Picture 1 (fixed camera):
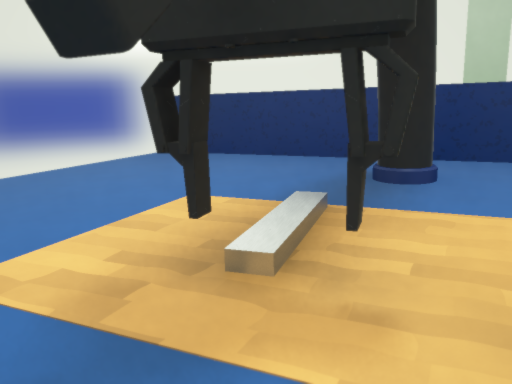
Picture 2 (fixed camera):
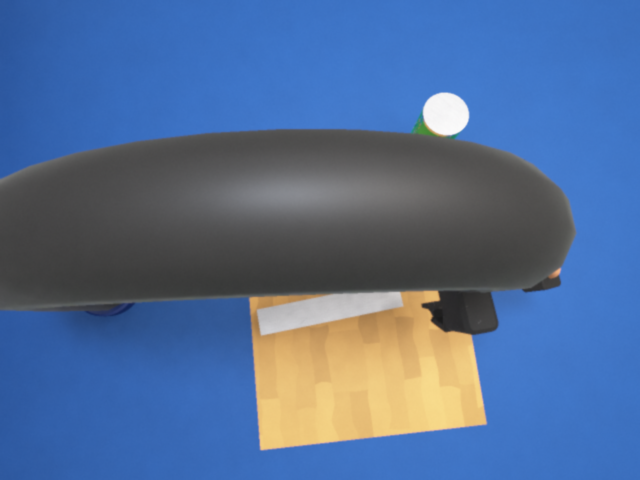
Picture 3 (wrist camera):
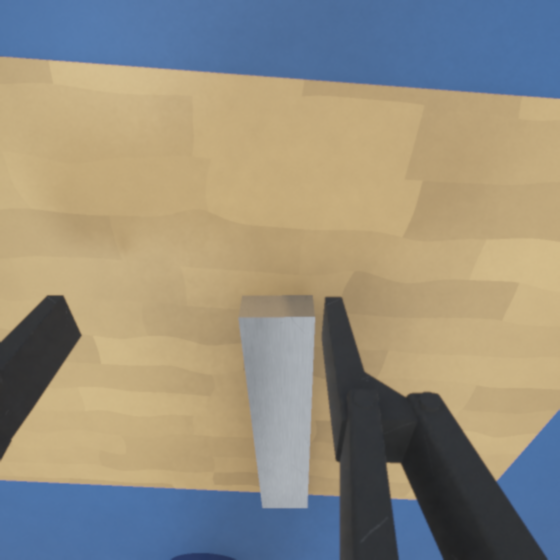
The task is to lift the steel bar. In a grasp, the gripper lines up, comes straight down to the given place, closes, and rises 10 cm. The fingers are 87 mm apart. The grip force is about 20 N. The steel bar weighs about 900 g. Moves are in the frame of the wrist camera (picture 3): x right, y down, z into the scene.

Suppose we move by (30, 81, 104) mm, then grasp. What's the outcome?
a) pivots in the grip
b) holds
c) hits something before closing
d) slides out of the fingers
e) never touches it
b

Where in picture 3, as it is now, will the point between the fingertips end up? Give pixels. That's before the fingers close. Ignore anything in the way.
(281, 426)

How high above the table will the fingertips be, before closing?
9 mm

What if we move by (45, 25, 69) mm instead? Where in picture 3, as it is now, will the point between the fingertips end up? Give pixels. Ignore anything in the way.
(310, 349)

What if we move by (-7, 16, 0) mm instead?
(178, 364)

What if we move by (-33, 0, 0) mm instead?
(102, 317)

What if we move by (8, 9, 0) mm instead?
(219, 343)

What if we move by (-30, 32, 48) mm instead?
(157, 373)

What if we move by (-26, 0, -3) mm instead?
(119, 318)
